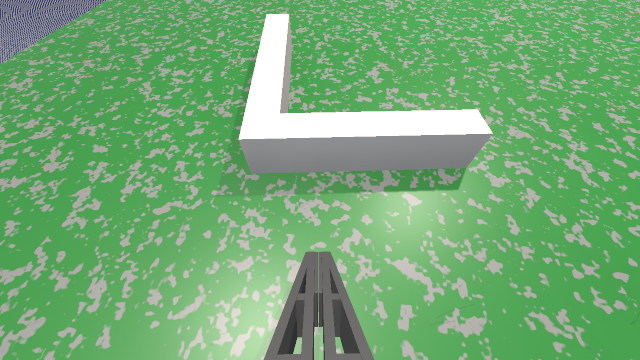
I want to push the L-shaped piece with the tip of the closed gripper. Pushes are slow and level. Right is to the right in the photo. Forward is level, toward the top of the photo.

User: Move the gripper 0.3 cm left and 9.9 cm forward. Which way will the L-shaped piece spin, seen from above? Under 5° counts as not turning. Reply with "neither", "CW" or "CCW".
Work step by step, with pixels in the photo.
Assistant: The push goes from [318, 266] to [313, 113].
In the photo, it goes mostly up.
The center of mass is at [311, 101]. Projected to the push's height, it's at [311, 106].
The push's line passes through the center of mass.
Pushing up, through the center of mass, slides it with almost no turn.
Answer: neither

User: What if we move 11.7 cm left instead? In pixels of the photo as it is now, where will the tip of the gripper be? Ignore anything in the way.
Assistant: [39, 266]

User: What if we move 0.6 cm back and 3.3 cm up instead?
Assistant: [317, 252]

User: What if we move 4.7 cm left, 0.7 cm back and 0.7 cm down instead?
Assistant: [207, 288]
